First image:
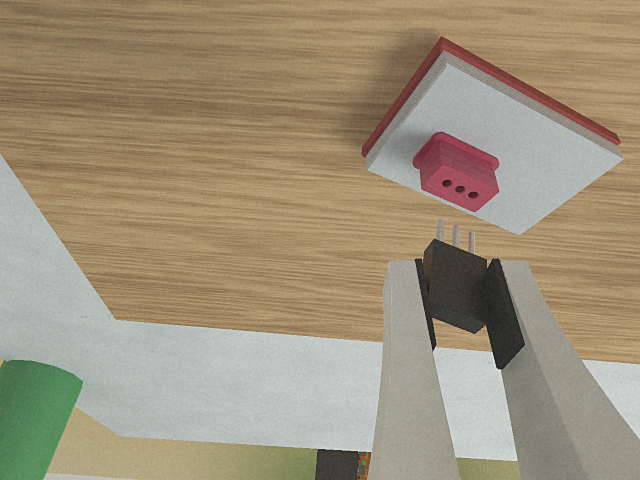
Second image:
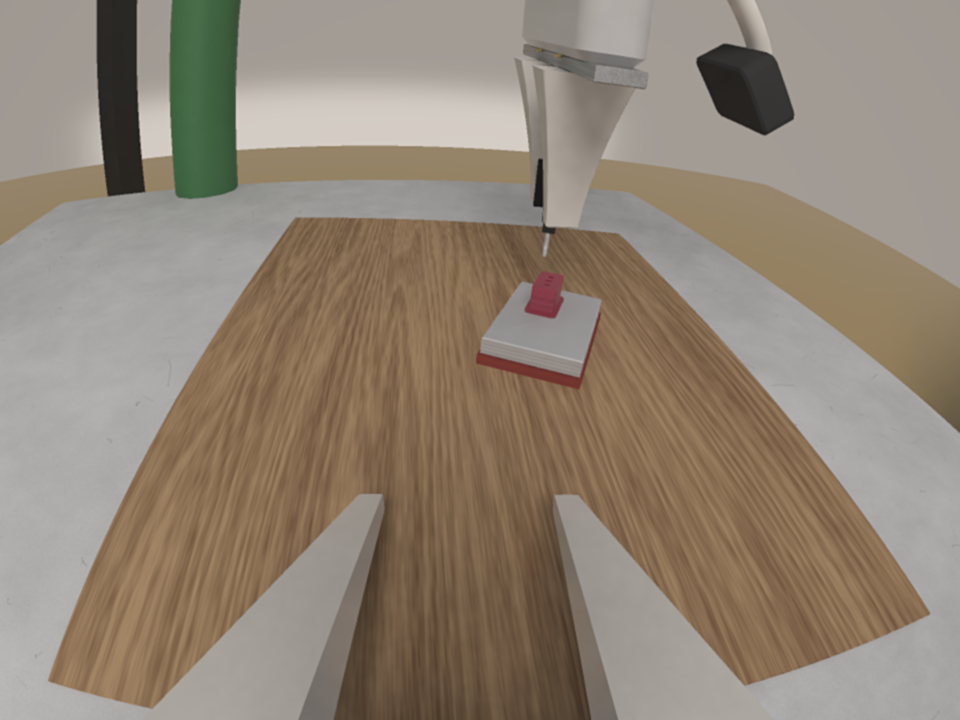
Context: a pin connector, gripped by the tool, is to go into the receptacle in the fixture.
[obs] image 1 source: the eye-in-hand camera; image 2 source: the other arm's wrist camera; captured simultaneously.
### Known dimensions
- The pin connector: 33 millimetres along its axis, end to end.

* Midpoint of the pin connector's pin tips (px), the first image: (456,227)
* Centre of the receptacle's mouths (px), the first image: (459,189)
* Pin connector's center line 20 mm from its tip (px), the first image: (454,277)
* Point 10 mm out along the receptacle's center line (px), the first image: (463,213)
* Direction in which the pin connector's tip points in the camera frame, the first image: [0.24, -0.70, 0.67]
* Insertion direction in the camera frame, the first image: [0.08, -0.77, 0.63]
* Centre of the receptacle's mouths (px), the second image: (548,280)
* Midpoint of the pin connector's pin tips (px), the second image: (544,254)
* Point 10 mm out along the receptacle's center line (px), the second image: (551,261)
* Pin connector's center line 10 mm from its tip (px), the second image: (547,234)
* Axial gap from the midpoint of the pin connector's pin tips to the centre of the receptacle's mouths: 12.6 mm
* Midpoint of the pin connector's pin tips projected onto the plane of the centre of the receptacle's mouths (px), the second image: (540,278)
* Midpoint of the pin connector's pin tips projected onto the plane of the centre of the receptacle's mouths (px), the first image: (451,197)
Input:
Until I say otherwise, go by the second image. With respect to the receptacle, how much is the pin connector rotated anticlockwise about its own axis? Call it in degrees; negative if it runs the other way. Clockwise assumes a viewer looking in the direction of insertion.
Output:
9
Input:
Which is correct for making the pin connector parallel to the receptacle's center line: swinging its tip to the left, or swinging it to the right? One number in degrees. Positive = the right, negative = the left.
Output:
1
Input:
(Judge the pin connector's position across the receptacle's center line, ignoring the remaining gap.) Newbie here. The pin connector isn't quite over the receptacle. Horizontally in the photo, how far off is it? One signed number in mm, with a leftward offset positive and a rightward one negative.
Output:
+4.0 mm
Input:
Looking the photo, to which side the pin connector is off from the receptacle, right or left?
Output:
Left
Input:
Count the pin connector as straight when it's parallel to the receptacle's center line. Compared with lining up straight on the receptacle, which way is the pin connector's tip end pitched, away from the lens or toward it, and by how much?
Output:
Toward the lens, 10°
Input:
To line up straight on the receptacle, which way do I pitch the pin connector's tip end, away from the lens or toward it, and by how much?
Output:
Away from the lens, 10°
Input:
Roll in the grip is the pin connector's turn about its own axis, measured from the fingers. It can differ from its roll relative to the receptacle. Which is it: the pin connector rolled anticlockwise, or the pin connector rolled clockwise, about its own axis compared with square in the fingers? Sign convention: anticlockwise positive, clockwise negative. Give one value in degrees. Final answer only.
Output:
-17
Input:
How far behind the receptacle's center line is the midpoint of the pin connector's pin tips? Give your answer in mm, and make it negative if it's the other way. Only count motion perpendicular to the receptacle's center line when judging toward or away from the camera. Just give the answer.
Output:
0.5
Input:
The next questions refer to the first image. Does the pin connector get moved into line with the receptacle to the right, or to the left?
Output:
right
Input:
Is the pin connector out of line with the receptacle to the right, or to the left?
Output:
left
